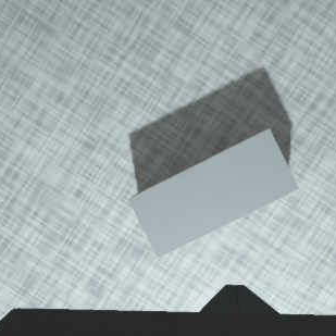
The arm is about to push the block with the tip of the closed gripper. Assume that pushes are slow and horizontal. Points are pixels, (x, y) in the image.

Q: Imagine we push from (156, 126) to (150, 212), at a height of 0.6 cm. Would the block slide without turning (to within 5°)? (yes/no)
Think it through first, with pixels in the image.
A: In the image, it goes mostly down.
The center of mass is at (212, 190).
The push's line passes left of the center of mass.
Pushing down, left of the center of mass, turns it counterclockwise.
Answer: no
